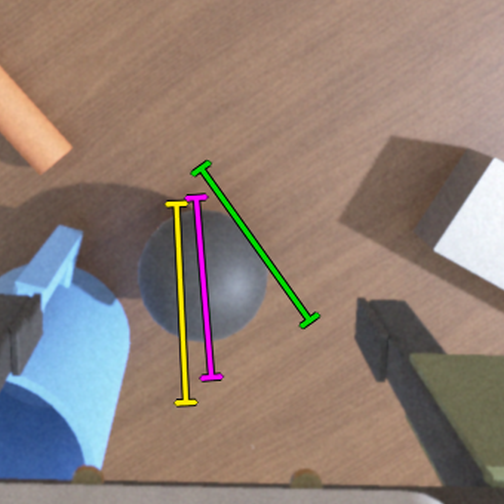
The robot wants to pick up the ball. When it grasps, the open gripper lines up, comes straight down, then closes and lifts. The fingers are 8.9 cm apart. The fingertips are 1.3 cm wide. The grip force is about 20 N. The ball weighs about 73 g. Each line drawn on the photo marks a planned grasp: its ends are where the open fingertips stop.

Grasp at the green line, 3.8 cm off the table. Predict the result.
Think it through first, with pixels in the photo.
Open fingertips: (201, 168) and (309, 320)
Way in: clear.
The fingers overlap it by 1.3 cm from their tips.
They meet a corner or a slope.
That's too steep for friction to hold.
Answer: It slips out as the fingers close.
